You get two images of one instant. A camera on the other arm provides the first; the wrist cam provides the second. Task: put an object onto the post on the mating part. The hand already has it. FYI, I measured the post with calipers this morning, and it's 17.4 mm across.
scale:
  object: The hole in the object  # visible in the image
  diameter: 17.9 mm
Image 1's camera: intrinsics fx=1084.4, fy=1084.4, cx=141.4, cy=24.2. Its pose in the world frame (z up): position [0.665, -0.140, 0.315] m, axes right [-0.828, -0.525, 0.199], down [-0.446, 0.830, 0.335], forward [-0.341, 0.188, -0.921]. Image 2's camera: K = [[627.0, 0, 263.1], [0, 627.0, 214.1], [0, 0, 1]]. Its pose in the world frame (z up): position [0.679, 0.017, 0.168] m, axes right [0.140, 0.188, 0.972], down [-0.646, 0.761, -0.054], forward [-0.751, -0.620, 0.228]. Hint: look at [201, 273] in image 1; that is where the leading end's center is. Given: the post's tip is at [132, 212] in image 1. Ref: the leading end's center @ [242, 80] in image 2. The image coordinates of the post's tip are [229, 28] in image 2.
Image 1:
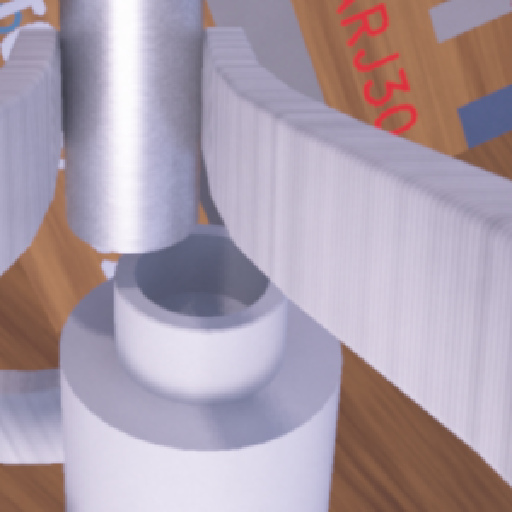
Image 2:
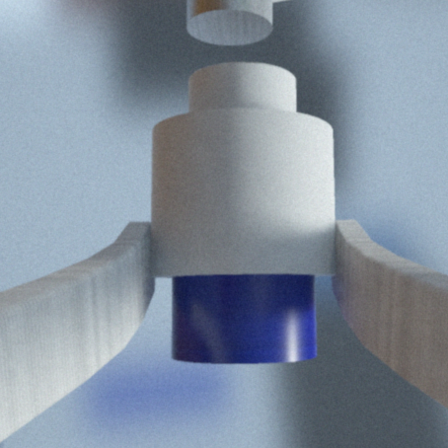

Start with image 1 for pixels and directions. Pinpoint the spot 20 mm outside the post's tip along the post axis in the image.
[133, 334]
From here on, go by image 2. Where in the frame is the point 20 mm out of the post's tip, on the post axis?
[230, 124]
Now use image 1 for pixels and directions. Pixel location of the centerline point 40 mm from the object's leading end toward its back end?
[195, 496]
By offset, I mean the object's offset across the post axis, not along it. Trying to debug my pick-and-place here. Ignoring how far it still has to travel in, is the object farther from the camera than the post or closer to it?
Closer
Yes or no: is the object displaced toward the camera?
Yes
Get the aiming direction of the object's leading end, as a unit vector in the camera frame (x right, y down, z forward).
[0.00, -0.91, -0.41]
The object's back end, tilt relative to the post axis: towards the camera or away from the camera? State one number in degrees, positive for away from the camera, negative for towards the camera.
0
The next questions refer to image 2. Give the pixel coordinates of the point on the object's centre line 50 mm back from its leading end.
[243, 314]
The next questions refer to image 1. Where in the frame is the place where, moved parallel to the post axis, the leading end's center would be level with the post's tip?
[203, 223]
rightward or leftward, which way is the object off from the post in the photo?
rightward
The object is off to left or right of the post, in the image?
Right
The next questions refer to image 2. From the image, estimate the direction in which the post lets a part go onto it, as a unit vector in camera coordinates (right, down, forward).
[-0.01, -0.99, 0.12]
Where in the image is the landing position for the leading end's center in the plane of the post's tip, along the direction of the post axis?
[242, 46]
